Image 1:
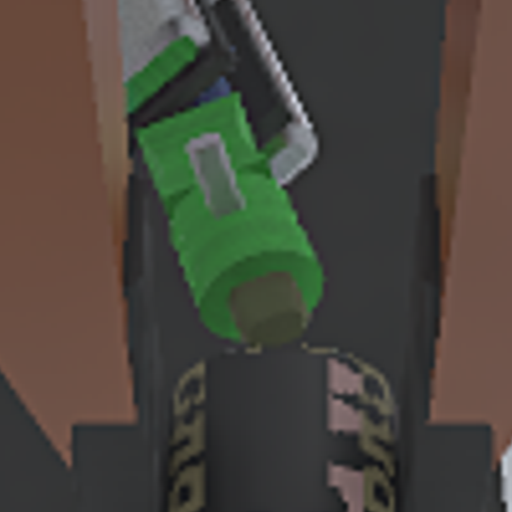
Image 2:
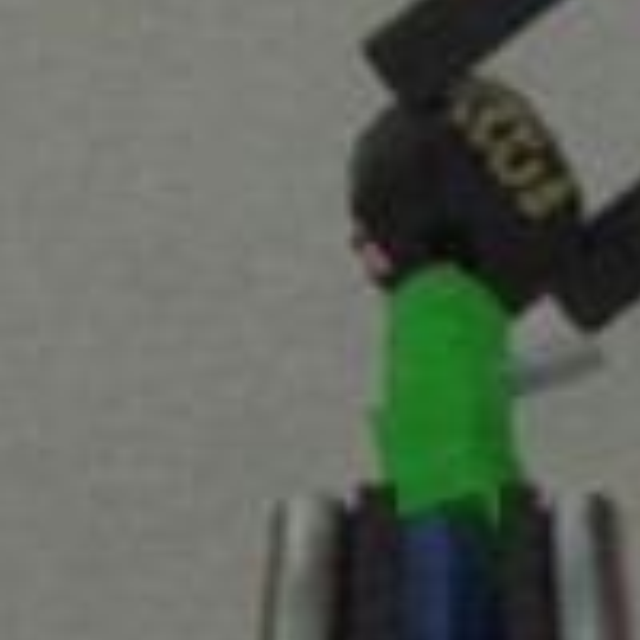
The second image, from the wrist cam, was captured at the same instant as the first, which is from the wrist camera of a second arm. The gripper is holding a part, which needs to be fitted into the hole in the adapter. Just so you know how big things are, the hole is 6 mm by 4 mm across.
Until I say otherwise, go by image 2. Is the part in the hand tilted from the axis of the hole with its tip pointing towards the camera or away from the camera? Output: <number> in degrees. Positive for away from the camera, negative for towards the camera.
-20
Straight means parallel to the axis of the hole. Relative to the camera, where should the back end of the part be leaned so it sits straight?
Toward the camera
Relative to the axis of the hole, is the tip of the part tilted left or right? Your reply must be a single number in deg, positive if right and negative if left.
6
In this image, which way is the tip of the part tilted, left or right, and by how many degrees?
Right, 6 degrees
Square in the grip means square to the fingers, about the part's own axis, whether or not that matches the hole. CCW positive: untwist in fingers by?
-23°
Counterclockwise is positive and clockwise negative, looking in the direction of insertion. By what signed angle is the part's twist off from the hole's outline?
-14°
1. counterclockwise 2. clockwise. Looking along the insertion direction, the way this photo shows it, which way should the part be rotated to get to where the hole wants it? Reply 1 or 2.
1
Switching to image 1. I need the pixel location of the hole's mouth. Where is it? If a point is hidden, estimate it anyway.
(268,422)
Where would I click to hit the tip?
(277,330)
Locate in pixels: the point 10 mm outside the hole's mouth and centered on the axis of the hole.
(268,321)
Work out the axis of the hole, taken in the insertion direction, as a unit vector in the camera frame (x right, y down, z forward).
[0.00, 0.80, -0.60]
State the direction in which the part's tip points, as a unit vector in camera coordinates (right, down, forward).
[0.25, 0.61, -0.76]
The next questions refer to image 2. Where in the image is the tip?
(448,288)
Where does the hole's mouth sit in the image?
(455,254)
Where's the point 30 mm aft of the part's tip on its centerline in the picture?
(448,579)
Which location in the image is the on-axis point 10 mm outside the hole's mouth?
(462,290)
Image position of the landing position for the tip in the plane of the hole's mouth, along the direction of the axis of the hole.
(442,253)
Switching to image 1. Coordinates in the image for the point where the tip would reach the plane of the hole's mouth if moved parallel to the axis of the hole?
(277,428)
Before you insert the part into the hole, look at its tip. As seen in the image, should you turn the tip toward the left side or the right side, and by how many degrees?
The left side, 14 degrees
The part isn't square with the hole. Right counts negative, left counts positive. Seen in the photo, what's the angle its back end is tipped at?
14°
